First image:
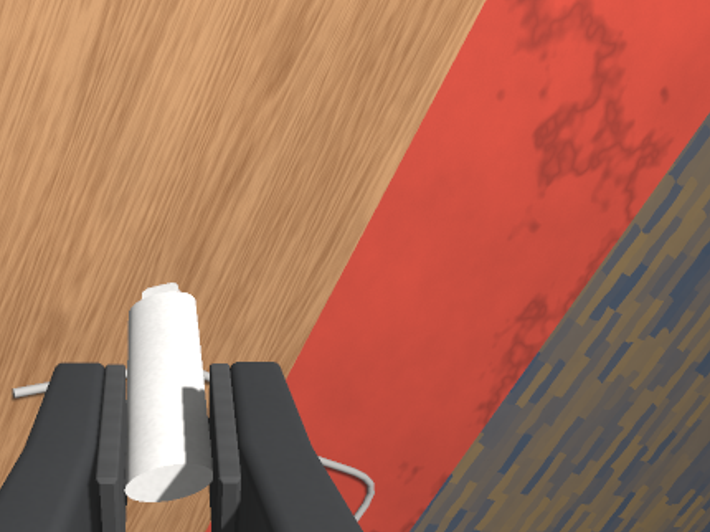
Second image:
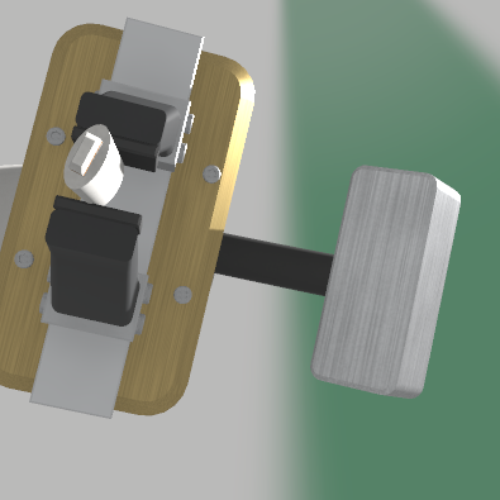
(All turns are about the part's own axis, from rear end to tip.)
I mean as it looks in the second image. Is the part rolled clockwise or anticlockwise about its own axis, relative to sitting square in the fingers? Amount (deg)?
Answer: Clockwise, 14°
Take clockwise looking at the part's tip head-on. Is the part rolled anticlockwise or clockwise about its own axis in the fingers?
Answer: Clockwise
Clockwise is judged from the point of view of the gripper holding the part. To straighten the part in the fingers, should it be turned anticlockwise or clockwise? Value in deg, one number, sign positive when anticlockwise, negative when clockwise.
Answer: -14
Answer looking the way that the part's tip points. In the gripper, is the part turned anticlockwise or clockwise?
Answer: Anticlockwise
